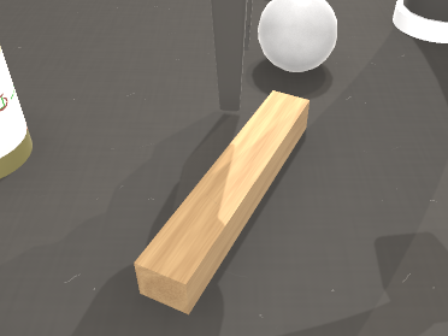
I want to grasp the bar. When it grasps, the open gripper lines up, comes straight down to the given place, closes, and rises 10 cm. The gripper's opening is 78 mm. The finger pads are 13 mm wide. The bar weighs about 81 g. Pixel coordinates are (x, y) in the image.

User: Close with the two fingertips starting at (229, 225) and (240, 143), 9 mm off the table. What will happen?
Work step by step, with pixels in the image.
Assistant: Way in: a finger hits the bar at (238, 206).
Answer: A finger hits the bar on the way in.
